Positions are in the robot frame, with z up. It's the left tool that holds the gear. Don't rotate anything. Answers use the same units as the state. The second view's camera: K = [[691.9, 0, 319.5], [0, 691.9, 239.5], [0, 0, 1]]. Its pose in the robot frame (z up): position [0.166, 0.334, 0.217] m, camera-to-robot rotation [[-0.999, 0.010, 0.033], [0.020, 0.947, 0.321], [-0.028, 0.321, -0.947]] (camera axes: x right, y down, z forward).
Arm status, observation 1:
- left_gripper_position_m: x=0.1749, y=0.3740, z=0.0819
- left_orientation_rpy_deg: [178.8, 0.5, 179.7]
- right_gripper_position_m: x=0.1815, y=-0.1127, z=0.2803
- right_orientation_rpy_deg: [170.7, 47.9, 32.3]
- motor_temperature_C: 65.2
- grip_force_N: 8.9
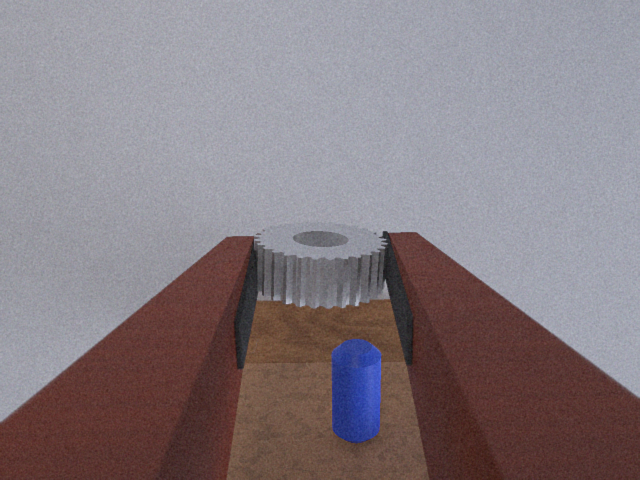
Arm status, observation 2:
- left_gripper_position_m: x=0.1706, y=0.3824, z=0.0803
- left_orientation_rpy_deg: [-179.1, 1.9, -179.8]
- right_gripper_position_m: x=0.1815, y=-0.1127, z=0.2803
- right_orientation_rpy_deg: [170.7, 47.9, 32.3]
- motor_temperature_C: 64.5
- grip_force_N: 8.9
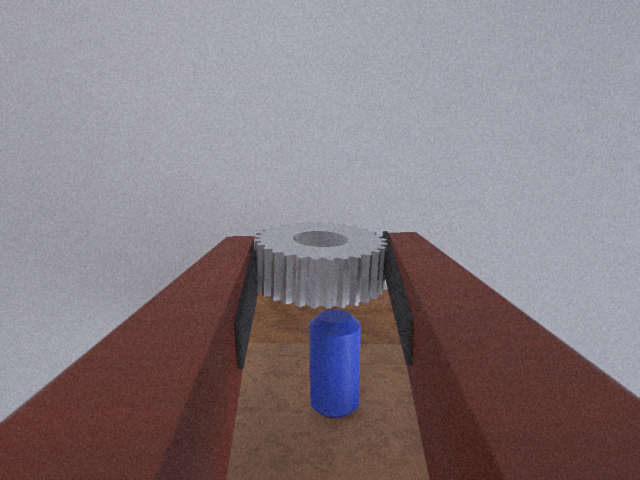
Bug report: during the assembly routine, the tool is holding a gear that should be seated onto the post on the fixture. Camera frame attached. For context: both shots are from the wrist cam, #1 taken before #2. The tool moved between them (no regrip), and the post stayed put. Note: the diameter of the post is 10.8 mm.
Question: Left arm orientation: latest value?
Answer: [-179.1, 1.9, -179.8]
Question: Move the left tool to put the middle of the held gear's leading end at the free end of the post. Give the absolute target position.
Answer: x=0.1675, y=0.3906, z=0.0781
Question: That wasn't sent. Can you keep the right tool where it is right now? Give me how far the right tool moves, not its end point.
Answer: x=0.0000, y=0.0000, z=0.0000
